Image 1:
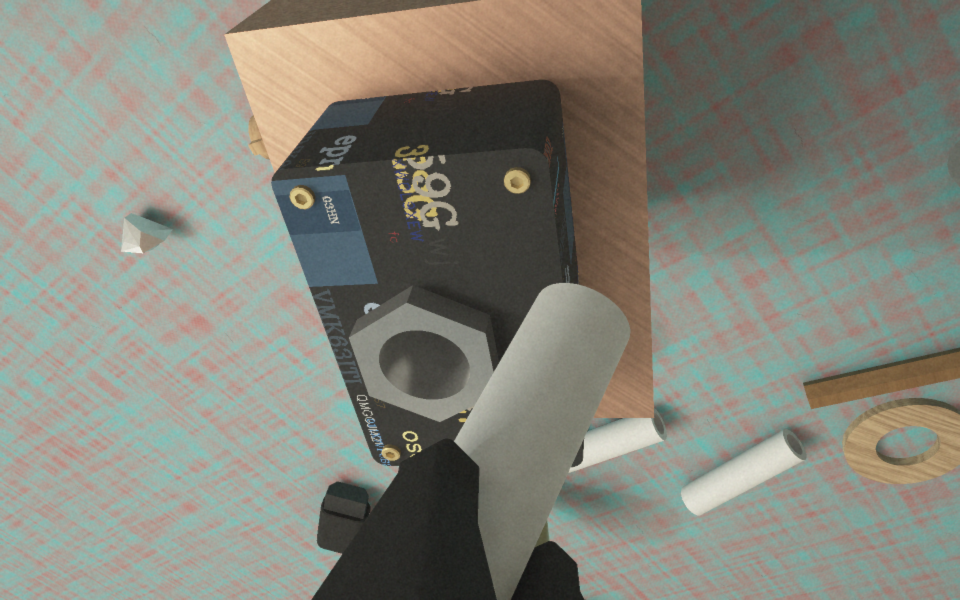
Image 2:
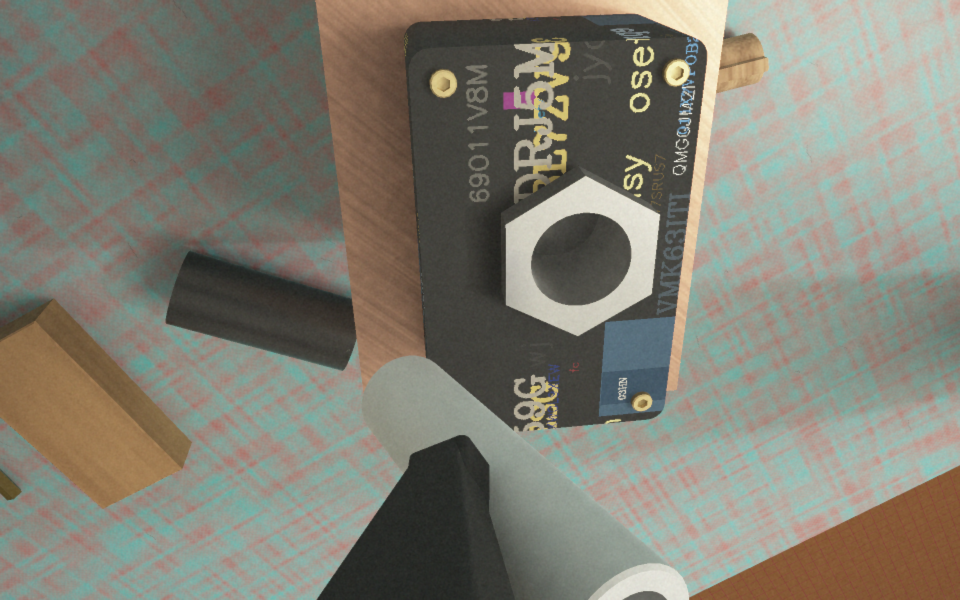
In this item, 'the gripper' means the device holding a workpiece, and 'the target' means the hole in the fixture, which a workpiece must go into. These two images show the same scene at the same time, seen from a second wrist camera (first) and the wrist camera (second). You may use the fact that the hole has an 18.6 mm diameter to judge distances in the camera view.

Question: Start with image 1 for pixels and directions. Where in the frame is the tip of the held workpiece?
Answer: [582, 319]
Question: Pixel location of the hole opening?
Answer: [424, 366]
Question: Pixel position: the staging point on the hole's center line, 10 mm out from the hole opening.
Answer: [413, 402]
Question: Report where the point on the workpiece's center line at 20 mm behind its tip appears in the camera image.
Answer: [532, 416]
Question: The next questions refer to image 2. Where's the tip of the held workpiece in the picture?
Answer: [406, 399]
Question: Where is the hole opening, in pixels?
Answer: [581, 260]
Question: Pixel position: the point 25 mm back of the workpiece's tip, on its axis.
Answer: [467, 464]
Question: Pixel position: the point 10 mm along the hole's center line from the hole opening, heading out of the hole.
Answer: [595, 285]
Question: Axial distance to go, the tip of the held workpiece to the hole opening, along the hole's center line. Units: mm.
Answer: 10.9 mm
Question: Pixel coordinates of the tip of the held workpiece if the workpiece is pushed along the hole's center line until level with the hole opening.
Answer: [404, 365]
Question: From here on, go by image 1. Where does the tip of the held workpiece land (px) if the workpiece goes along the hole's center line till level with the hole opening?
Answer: [584, 280]
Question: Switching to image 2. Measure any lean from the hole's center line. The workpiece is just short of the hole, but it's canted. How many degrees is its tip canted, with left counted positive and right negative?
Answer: +22°
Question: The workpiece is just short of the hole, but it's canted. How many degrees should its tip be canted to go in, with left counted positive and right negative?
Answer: -22°
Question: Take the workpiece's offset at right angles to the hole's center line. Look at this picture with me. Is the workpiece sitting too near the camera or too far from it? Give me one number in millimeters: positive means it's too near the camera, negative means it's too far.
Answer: -11.9 mm
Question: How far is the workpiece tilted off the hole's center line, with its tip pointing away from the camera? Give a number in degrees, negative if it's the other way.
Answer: 6
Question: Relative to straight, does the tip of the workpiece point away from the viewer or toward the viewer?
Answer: away
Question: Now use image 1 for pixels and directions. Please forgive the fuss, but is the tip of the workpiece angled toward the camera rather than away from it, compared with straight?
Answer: Yes
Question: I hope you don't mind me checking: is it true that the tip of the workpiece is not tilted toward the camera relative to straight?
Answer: No
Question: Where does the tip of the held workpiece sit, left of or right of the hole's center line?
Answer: Right
